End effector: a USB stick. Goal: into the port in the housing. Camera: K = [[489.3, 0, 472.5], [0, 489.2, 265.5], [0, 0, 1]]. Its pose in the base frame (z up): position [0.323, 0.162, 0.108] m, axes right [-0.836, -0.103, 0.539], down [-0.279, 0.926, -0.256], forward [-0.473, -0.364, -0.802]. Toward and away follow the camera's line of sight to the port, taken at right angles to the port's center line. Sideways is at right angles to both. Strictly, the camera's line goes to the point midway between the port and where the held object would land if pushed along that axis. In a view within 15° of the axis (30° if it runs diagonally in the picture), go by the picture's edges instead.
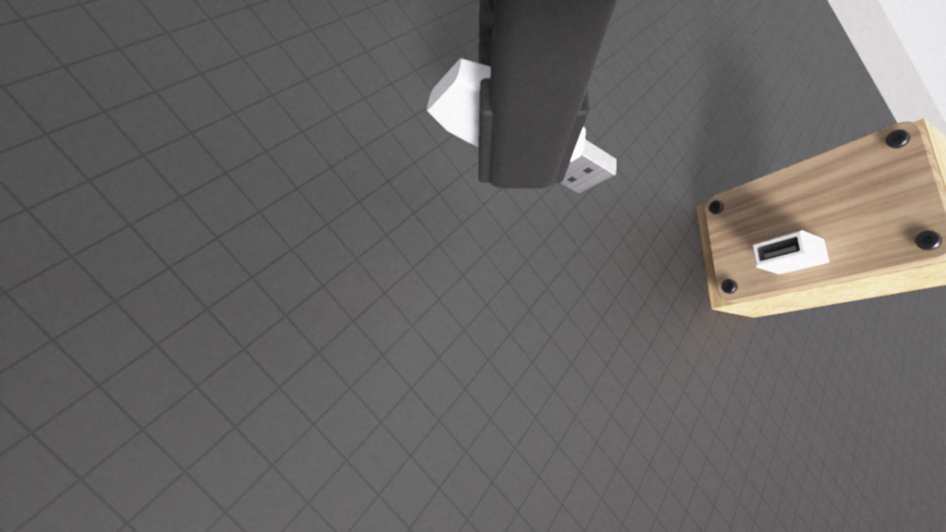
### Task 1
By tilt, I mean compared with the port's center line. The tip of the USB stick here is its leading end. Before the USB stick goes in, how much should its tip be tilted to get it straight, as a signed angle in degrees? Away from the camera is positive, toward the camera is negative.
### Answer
+6°

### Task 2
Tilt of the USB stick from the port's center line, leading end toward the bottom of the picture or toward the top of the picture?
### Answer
down

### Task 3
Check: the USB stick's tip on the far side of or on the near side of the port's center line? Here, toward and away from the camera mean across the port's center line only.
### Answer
far side

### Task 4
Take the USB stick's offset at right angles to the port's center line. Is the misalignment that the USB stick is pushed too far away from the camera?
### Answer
Yes

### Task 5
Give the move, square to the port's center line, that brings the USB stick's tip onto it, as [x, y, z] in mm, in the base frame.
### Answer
[-0.5, 4.2, 2.3]

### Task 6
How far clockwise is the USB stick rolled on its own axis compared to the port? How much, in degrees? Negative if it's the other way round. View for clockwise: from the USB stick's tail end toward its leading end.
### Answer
0

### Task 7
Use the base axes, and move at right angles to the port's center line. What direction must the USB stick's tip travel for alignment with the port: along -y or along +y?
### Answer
+y

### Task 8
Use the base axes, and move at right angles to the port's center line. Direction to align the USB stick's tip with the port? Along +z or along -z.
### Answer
+z

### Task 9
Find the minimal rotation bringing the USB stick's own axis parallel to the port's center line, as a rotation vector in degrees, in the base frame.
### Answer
[0, 1, 10]

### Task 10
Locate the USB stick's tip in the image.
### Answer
(597, 177)

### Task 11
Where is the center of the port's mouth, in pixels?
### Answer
(777, 249)

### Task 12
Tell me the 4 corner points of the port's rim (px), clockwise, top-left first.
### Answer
(756, 247), (797, 235), (800, 251), (759, 261)

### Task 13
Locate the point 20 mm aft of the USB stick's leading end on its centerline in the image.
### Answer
(534, 139)

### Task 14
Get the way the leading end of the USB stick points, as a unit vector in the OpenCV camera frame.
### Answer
[0.82, 0.34, 0.46]

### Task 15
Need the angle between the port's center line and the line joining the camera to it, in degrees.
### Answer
29

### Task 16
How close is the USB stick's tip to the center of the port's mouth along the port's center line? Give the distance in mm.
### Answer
78 mm

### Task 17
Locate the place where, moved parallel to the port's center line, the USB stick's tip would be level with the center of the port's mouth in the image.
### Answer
(767, 238)

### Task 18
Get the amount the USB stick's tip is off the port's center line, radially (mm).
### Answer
5
